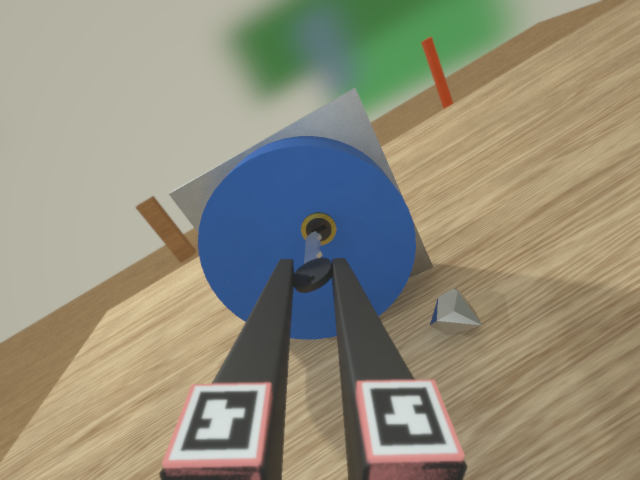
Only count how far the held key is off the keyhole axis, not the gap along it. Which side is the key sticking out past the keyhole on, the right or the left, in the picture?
left
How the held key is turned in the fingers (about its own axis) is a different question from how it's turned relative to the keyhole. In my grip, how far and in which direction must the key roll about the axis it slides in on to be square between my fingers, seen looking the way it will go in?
25.8° clockwise
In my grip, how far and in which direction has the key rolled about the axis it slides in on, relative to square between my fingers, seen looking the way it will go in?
25.8° counterclockwise
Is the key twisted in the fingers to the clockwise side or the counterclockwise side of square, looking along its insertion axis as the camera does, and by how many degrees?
the counterclockwise side, 25.8 degrees
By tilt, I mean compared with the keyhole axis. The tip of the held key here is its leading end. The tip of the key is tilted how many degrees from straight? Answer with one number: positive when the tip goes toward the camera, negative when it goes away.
+2.0°
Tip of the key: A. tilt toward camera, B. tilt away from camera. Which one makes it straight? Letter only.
B
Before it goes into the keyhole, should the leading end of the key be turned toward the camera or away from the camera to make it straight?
away
